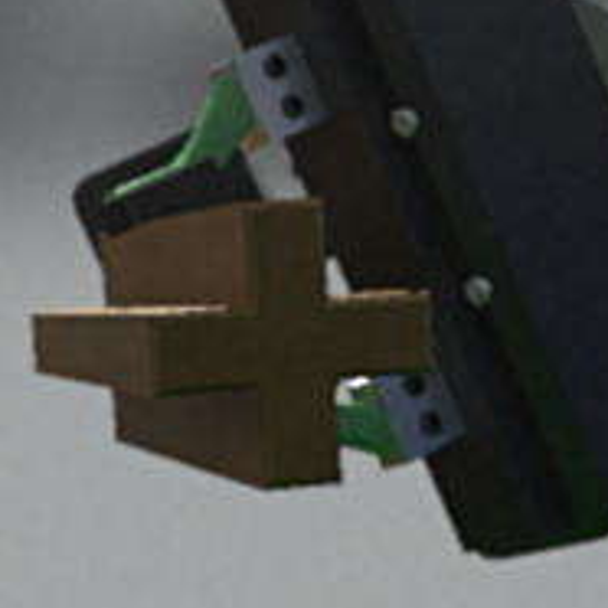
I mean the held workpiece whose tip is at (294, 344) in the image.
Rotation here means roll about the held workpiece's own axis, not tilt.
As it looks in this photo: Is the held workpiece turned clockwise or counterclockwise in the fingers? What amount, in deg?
Clockwise, 19 deg
